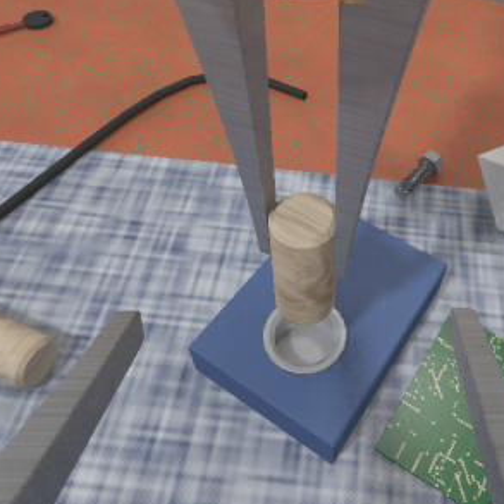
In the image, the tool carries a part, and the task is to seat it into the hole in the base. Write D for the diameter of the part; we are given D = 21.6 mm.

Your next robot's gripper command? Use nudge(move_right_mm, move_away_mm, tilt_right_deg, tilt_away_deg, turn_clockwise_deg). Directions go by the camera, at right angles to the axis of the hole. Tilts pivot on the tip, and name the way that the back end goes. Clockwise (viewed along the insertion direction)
nudge(-0.1, -0.2, 1, 0, 0)
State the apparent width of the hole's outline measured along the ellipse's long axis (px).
62 px
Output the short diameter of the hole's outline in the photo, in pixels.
57 px
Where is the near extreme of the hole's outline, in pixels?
[305, 362]
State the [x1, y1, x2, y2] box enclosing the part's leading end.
[281, 281, 329, 323]
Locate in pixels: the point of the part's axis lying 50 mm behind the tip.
[303, 217]
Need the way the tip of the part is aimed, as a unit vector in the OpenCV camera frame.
[-0.04, 0.67, 0.74]
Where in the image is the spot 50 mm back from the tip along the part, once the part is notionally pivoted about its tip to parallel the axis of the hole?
[305, 217]
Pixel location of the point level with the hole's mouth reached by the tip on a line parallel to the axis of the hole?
[305, 332]
